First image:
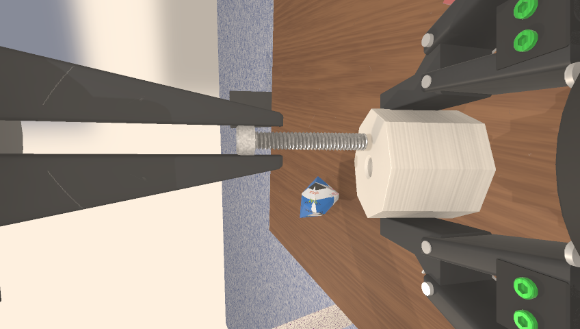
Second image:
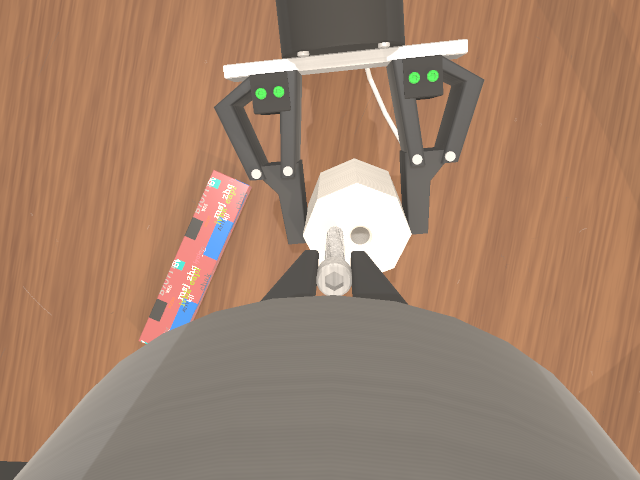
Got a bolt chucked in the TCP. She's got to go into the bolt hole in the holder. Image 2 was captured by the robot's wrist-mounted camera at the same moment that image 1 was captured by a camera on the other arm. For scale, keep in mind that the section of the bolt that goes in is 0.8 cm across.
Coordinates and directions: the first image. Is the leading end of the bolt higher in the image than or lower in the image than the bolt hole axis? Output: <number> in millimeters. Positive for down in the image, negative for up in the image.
-11.6
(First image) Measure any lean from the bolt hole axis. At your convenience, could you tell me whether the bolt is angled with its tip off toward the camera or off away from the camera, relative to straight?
Away
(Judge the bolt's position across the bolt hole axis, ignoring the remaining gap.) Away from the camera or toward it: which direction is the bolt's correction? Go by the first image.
Away from the camera.
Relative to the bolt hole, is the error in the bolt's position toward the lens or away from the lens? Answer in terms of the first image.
Toward the lens
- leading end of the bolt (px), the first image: (364, 141)
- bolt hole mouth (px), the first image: (368, 167)
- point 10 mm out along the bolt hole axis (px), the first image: (347, 166)
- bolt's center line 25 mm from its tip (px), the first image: (311, 141)
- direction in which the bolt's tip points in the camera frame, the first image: [0.98, 0.00, 0.20]
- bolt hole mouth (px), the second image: (360, 236)
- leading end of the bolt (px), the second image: (335, 234)
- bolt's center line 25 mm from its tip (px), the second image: (334, 251)
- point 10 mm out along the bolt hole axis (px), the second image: (361, 246)
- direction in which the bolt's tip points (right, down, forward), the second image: [0.04, -0.29, 0.96]
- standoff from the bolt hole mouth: 3.4 mm
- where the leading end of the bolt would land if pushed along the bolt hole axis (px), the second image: (335, 231)
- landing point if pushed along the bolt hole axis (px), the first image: (371, 142)
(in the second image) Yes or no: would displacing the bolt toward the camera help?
No
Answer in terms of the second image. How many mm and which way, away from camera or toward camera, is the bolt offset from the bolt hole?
3.3 mm toward the camera.
